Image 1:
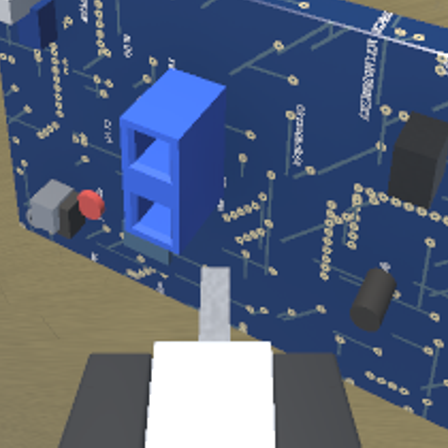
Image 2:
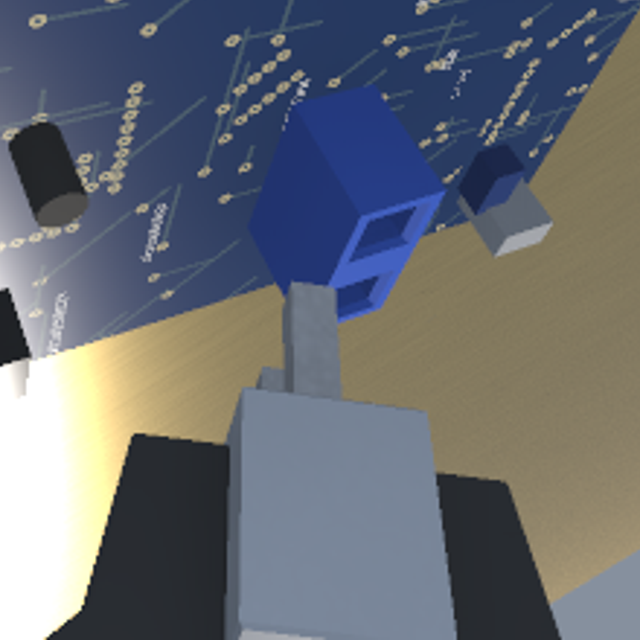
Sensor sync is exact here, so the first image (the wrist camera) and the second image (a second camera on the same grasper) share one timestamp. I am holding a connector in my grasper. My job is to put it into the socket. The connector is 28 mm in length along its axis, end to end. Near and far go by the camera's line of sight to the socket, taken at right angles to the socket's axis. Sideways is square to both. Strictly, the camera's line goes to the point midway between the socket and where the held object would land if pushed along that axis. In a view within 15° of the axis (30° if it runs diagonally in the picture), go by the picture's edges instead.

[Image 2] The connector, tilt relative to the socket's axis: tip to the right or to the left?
right
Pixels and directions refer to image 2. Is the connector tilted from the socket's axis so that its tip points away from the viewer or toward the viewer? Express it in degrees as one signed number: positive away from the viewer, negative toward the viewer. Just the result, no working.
19.1
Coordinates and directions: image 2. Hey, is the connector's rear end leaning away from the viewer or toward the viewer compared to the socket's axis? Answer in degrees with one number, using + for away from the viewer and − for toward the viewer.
-19.1
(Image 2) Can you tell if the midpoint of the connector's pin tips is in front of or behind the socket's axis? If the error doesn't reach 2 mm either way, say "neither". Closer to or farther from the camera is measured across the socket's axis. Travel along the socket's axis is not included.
in front
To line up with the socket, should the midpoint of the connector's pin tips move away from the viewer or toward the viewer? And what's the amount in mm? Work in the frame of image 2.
13.8 mm away
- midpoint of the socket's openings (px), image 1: (150, 188)
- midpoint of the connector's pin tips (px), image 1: (216, 305)
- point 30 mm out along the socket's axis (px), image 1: (6, 353)
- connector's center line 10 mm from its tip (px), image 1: (214, 379)
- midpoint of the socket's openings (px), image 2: (371, 266)
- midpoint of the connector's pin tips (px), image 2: (292, 340)
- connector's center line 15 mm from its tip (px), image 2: (297, 518)
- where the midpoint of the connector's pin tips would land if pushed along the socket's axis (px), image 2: (255, 267)
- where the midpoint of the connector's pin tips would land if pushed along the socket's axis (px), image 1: (241, 266)
